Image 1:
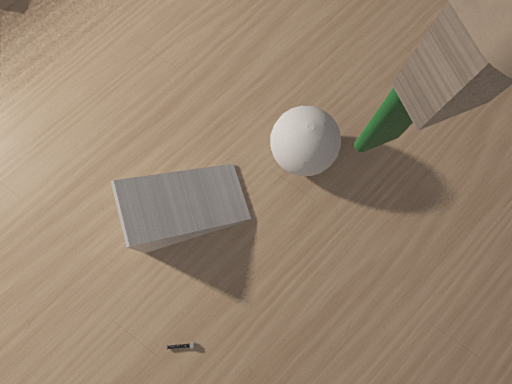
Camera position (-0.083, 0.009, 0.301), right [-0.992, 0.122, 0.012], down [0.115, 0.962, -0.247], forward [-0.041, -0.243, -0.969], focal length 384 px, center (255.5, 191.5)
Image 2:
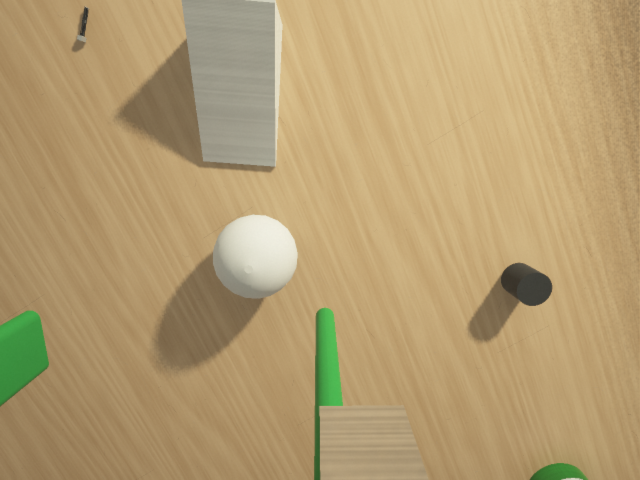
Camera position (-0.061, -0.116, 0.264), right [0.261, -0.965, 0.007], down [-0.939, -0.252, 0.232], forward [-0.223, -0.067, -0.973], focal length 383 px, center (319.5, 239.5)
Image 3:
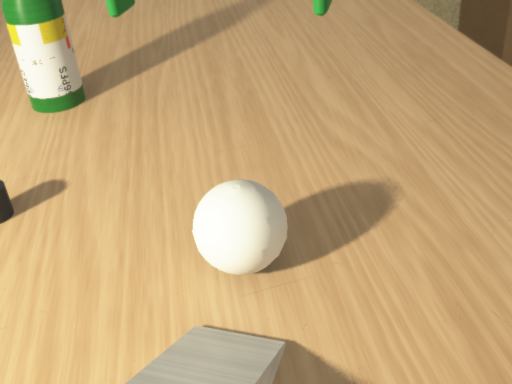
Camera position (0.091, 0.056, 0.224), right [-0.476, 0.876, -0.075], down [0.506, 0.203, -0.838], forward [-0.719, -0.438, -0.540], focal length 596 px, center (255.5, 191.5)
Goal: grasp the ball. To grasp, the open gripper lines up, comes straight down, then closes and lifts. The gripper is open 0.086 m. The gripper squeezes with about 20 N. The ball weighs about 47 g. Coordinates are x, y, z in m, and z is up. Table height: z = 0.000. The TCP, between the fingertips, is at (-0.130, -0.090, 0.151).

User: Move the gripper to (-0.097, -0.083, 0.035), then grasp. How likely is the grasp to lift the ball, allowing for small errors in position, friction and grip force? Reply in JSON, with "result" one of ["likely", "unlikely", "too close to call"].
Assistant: {"result": "unlikely"}

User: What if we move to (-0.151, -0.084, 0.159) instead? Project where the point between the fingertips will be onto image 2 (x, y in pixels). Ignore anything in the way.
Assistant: (142, 405)

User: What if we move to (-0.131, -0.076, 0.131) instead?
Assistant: (162, 307)

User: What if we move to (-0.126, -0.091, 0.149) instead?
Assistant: (189, 325)

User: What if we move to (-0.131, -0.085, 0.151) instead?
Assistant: (169, 336)

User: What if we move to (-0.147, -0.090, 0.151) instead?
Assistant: (172, 384)

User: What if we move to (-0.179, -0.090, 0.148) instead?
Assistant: (159, 456)

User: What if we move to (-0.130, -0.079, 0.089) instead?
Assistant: (205, 269)

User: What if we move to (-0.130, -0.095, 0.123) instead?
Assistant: (220, 306)
